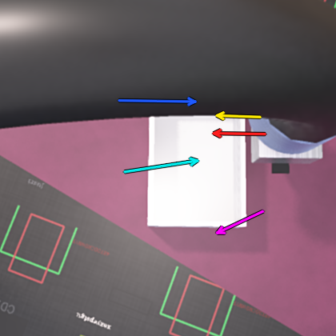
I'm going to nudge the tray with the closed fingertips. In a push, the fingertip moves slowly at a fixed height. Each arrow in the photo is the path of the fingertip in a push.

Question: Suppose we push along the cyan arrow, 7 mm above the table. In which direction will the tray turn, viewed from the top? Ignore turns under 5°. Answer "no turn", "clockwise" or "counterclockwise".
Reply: no turn
